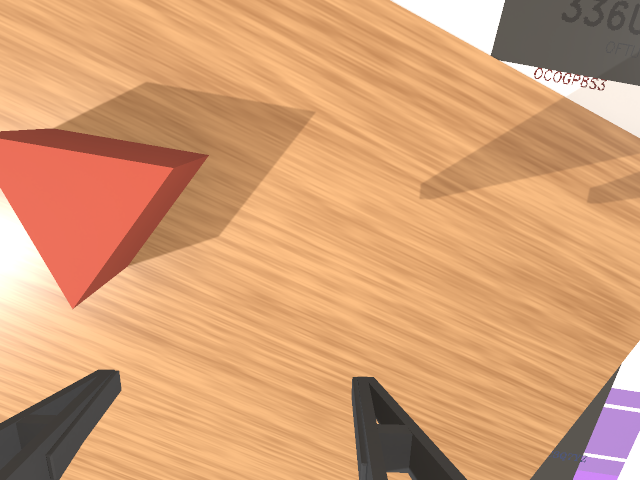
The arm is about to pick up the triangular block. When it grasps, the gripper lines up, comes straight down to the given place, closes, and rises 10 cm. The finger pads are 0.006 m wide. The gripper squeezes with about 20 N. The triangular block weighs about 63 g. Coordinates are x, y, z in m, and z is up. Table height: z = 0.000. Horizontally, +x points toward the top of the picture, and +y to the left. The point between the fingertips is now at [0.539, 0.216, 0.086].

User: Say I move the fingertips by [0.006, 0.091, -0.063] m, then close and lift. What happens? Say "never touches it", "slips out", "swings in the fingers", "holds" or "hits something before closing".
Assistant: hits something before closing

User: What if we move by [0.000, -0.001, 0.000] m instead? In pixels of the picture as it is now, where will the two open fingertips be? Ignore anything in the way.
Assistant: [124, 380] and [355, 386]
